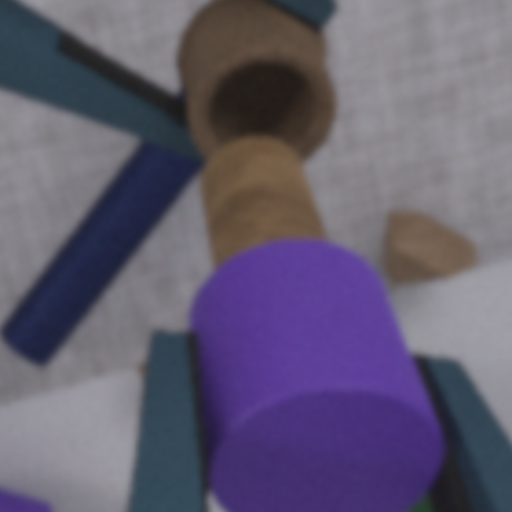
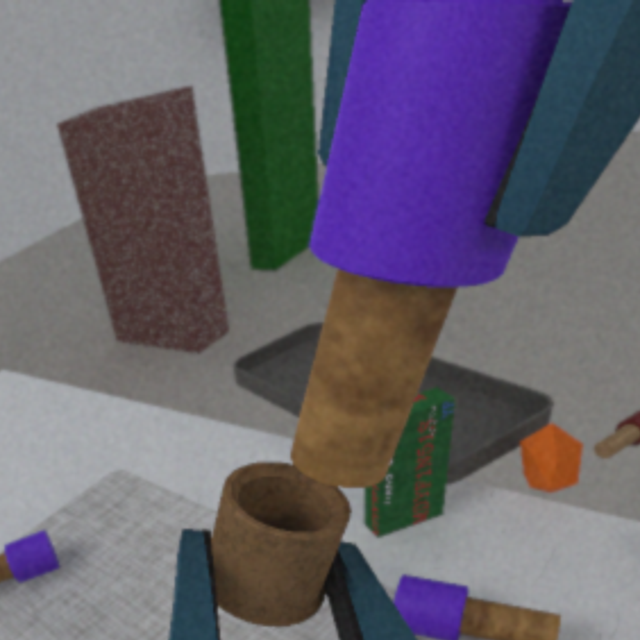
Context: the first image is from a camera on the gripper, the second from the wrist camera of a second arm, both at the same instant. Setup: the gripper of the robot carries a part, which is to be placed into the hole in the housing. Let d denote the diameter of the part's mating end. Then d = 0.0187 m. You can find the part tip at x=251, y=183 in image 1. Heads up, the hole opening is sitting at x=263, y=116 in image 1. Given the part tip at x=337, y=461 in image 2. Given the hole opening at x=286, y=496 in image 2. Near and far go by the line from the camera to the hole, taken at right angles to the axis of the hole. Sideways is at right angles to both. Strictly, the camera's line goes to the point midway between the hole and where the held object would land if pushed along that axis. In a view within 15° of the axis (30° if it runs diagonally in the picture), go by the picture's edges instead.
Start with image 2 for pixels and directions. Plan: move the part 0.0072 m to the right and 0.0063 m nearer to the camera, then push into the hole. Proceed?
No. That move goes the wrong way. Tilt the part's rear end 2 degrees to the right, pivoting on its tip. Move the part 0.0072 m to the left and 0.0063 m nearer to the camera. Then push it straight in.
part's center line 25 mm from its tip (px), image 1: x=272, y=266
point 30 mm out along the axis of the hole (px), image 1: x=283, y=212
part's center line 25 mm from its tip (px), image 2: x=376, y=338
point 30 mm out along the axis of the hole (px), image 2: x=331, y=355
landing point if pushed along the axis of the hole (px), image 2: x=327, y=490
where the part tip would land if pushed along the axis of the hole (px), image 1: x=247, y=162
